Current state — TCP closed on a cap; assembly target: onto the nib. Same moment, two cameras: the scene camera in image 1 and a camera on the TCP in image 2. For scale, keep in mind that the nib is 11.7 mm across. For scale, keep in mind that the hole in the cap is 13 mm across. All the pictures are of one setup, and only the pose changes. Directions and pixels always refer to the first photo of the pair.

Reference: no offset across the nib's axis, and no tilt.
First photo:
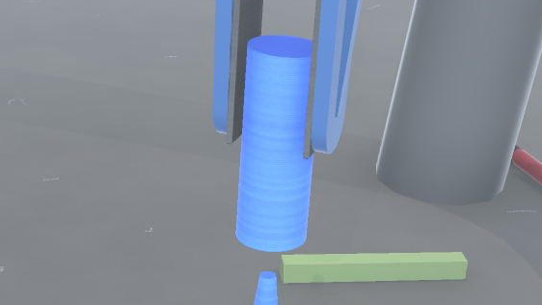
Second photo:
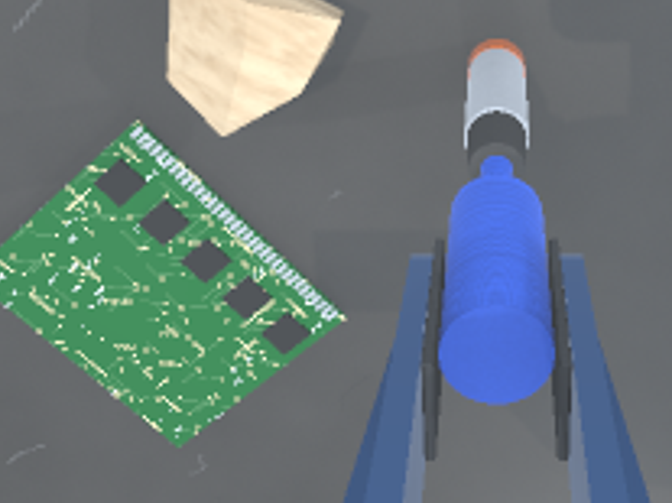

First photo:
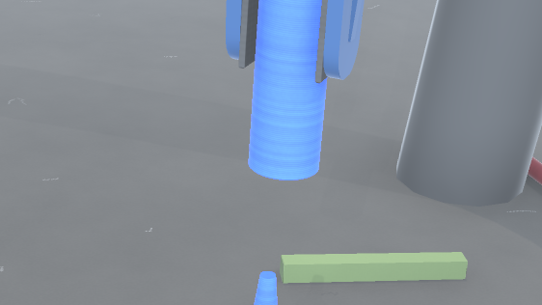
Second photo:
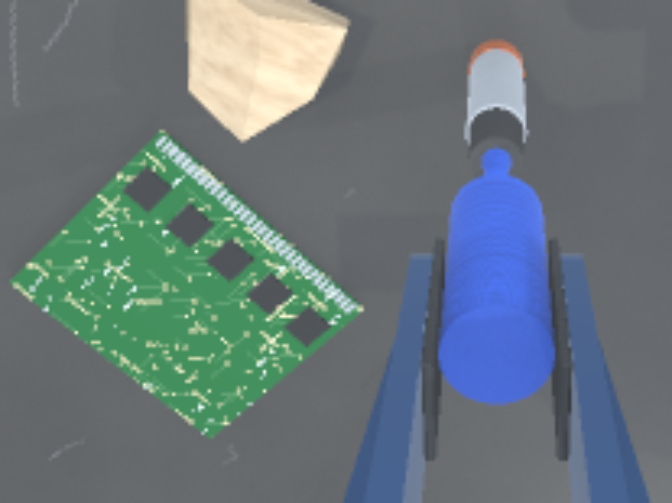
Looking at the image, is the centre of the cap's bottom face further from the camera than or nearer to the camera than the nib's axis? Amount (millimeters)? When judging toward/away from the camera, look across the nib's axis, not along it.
Further, 4.4 mm

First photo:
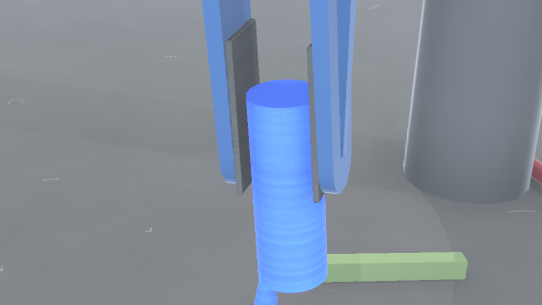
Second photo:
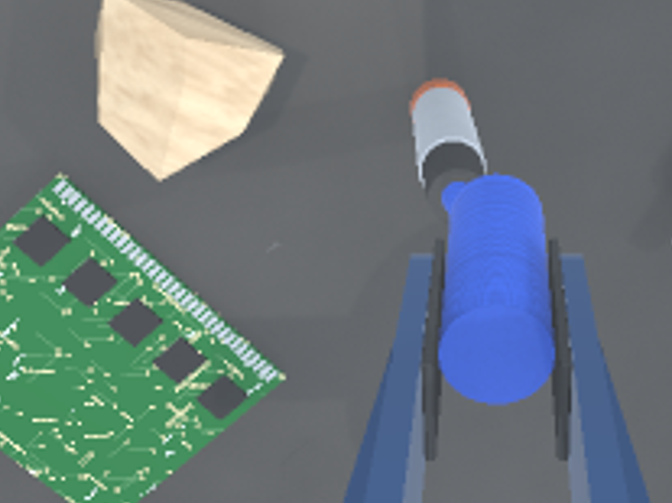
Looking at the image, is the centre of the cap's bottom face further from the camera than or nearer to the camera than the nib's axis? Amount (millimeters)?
Nearer, 1.1 mm

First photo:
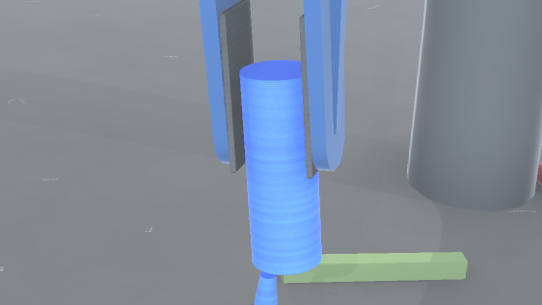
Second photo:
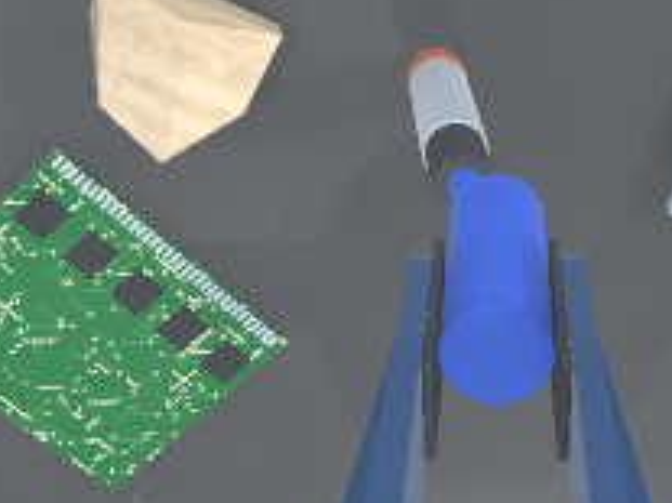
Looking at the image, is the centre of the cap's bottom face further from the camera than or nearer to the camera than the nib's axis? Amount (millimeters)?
Nearer, 0.9 mm

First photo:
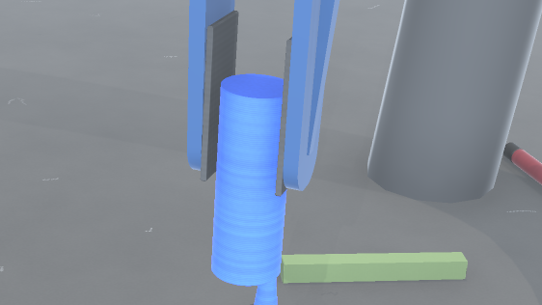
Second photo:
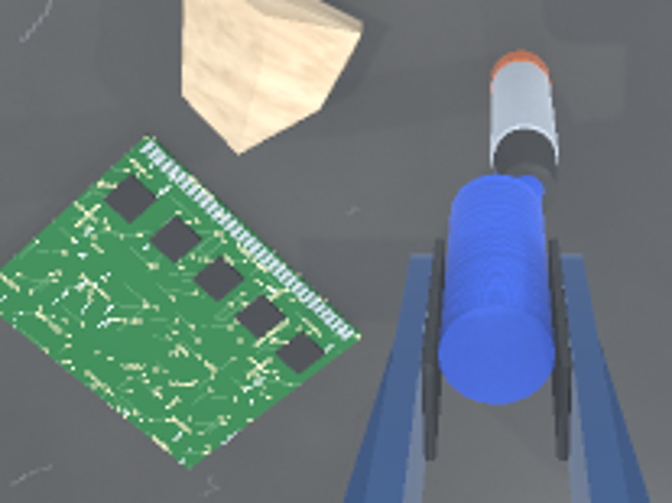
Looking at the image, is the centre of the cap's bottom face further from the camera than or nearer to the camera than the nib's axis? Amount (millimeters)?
Further, 1.6 mm

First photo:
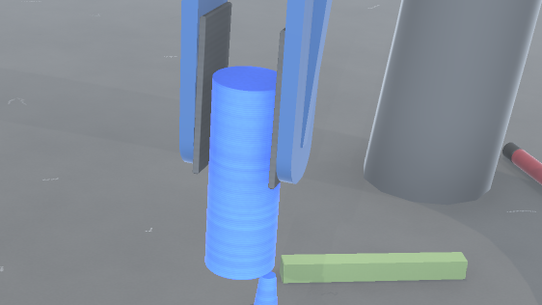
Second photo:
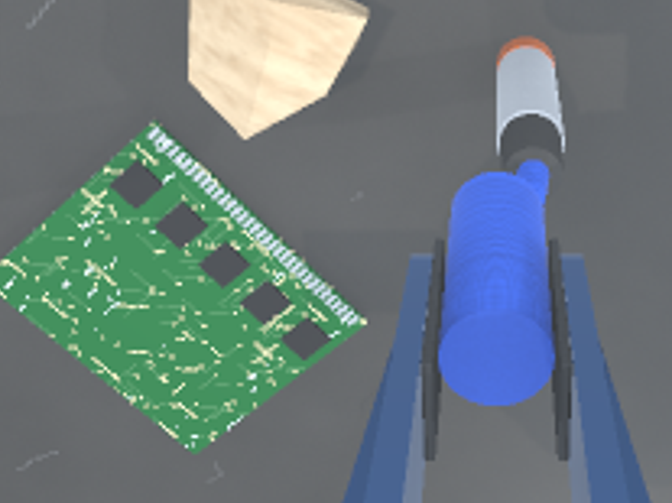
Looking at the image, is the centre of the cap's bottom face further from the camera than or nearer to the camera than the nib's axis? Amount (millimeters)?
Further, 0.6 mm
